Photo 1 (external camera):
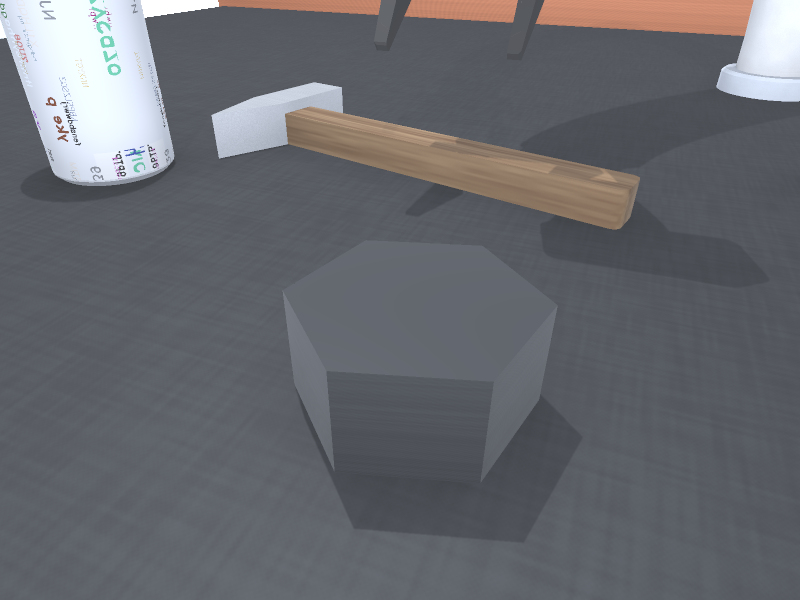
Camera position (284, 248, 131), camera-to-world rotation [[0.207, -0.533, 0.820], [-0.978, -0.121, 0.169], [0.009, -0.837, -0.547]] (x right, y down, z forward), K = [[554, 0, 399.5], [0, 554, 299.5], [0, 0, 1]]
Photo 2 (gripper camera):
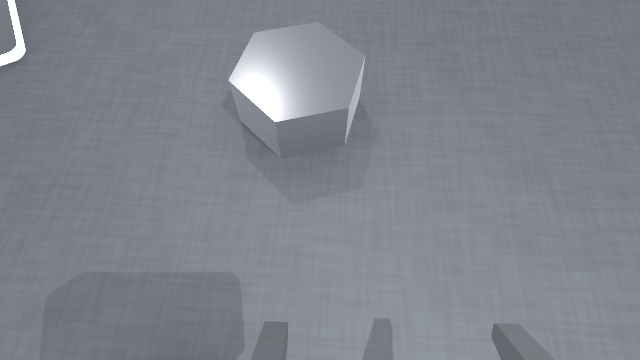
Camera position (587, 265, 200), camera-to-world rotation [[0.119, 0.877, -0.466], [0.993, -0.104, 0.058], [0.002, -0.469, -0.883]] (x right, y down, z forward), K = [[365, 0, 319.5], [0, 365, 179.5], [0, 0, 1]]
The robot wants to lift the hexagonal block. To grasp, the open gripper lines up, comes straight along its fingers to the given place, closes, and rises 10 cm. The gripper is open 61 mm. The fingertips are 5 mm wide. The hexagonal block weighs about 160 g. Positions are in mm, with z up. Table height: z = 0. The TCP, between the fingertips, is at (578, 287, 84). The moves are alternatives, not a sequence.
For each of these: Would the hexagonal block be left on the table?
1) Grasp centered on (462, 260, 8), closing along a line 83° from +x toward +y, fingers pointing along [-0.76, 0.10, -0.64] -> Yes
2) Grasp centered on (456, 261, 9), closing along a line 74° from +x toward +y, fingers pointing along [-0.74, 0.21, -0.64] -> Yes
